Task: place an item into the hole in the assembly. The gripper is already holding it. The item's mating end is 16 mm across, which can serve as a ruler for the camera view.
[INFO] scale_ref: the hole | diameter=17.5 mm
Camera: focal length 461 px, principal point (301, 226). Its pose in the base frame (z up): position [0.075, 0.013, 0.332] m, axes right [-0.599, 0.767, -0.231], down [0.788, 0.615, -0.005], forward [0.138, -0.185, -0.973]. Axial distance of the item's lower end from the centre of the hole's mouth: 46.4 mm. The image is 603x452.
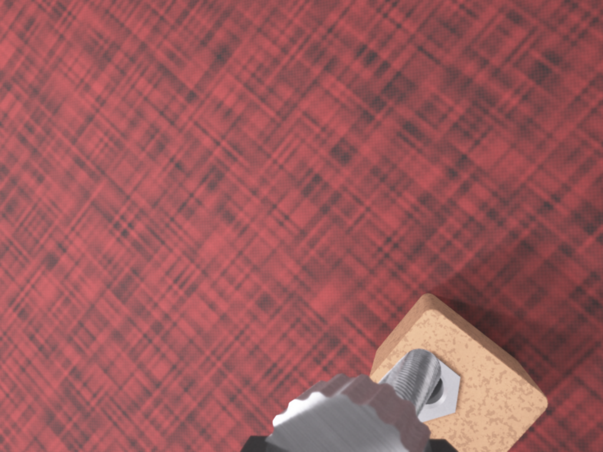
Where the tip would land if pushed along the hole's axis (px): (419, 340)

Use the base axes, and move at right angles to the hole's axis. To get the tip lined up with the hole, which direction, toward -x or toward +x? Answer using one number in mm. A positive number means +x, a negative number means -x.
16.7
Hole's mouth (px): (425, 388)

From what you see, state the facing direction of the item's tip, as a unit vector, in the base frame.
[-0.14, 0.17, -0.98]
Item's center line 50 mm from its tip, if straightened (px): (425, 417)
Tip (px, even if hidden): (421, 367)

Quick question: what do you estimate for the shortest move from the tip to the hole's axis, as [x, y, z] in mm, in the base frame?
[16.7, 16.9, 0.0]
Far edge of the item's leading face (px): (423, 385)

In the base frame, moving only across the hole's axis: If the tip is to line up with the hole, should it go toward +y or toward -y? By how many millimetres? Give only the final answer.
+y, 16.9 mm
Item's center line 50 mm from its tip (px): (387, 412)

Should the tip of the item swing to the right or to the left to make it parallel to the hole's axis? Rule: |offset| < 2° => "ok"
Left

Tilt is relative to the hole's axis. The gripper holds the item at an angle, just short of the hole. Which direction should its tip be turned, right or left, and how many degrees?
Left, 13 degrees
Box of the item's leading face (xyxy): [403, 349, 440, 385]

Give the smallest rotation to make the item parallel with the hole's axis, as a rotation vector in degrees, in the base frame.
[-10, -8, 0]

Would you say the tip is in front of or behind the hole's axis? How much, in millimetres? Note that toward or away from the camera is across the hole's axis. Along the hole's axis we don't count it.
In front, 23.7 mm

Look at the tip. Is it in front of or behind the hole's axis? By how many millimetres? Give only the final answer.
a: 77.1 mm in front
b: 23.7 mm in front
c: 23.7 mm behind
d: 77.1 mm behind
b
